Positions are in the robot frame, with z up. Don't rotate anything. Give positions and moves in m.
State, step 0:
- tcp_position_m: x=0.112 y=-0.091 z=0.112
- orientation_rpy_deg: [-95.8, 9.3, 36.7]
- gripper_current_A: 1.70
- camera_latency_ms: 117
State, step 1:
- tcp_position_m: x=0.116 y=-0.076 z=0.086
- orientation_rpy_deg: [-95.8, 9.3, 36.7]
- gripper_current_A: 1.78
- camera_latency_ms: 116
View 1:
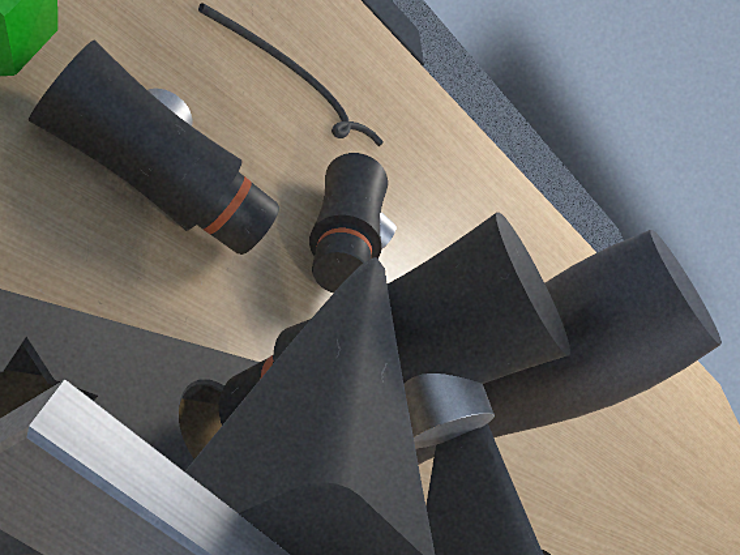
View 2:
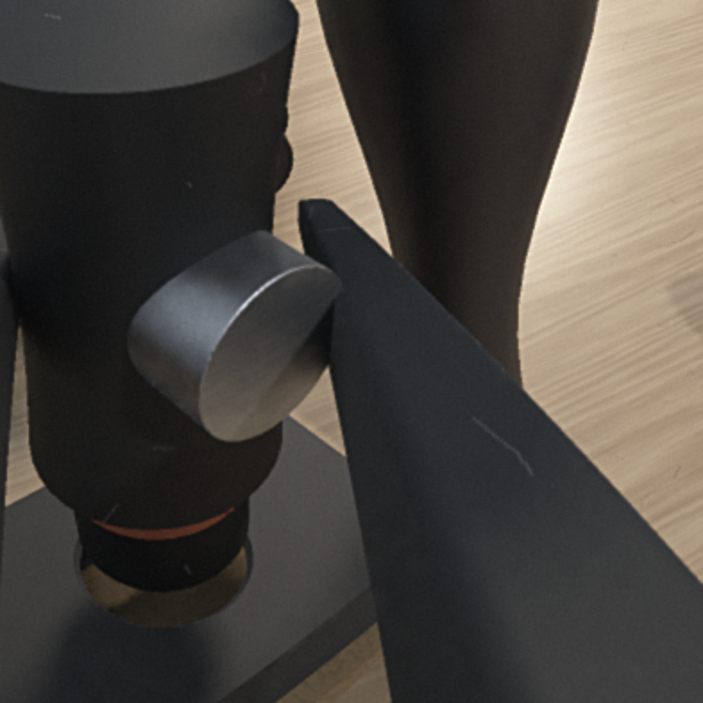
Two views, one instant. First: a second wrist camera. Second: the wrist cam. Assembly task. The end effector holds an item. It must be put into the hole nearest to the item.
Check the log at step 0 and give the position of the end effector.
x=0.112 y=-0.091 z=0.112
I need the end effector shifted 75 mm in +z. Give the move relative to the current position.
x=0.000 y=0.000 z=0.075
